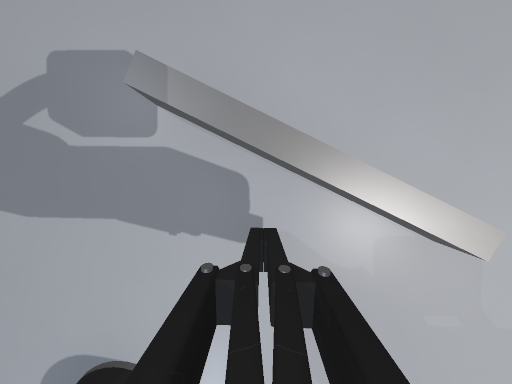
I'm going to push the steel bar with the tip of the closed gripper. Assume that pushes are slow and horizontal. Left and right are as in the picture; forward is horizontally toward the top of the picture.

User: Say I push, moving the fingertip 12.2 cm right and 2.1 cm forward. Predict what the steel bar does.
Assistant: It slides, and turns counterclockwise by about 10° (seen from above).

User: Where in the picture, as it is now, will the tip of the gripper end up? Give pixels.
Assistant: (452, 212)

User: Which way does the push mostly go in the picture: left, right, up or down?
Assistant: right

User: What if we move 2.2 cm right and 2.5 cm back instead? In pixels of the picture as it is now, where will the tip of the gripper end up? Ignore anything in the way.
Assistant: (294, 276)
